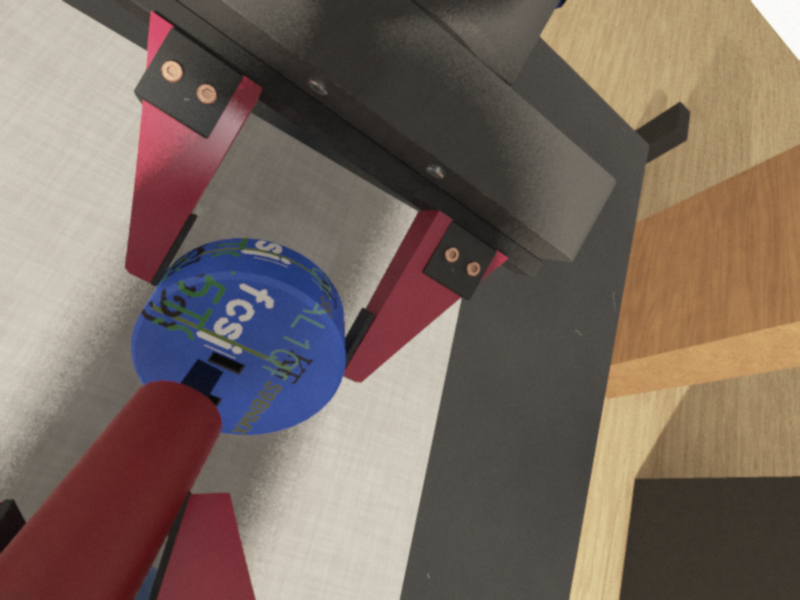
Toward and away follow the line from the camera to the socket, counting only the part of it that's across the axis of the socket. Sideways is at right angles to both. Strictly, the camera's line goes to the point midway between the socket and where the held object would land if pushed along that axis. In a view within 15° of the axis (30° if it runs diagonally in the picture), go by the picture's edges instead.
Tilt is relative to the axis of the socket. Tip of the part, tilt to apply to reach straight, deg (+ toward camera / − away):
3°
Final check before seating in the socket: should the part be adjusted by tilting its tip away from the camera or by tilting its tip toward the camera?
It should be adjusted by tilting its tip 3° toward the camera.
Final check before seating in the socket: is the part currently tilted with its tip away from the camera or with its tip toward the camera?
It is tilted with its tip 3° away from the camera.
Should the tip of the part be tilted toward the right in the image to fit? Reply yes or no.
no
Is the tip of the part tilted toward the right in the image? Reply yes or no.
yes
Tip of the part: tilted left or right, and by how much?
Right by 9°
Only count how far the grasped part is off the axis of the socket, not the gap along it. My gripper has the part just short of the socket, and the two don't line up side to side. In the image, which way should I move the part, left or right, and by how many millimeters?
Right, 3.0 mm
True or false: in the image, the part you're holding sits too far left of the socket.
True
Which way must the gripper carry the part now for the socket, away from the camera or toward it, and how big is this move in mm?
Away from the camera, 3.1 mm.
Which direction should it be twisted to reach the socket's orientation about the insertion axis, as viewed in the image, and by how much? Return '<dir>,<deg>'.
clockwise,3
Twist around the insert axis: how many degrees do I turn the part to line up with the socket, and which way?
3°, clockwise
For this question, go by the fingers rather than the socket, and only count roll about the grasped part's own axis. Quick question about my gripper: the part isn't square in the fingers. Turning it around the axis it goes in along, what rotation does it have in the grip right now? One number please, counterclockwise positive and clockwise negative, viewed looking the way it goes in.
-30°
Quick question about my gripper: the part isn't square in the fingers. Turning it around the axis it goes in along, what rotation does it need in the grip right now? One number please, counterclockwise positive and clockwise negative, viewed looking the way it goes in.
30°
